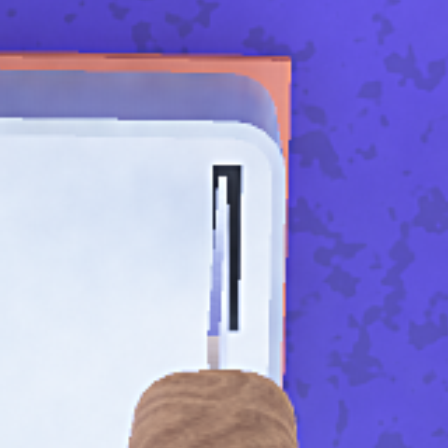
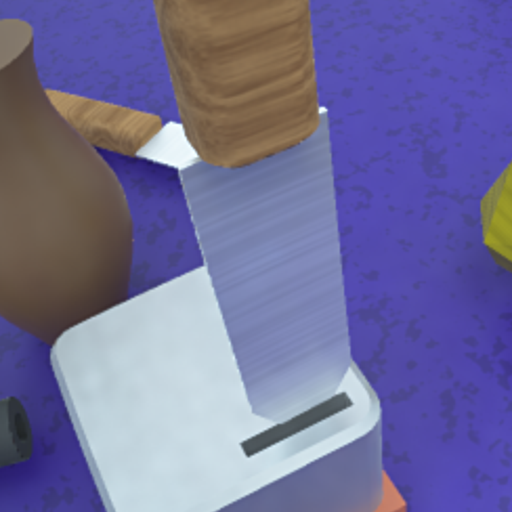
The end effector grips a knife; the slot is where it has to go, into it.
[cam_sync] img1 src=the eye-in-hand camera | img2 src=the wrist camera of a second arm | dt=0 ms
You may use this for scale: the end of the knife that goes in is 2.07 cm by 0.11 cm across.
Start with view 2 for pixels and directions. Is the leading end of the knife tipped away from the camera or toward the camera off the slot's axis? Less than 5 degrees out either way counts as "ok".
ok

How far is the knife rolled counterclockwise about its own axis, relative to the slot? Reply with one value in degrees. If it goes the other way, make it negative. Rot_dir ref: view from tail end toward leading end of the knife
1

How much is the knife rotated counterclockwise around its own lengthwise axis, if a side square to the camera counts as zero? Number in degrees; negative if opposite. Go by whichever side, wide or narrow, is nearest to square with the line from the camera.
18

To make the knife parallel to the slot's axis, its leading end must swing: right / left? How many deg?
Left, 1 degree
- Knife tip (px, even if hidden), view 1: [224, 237]
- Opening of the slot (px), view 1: [226, 250]
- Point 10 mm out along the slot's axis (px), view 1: [226, 272]
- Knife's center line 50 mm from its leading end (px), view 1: [217, 382]
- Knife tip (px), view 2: [306, 409]
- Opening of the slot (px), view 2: [296, 423]
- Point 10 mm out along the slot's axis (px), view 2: [290, 395]
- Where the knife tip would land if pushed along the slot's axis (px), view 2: [308, 416]
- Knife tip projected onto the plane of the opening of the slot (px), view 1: [224, 231]
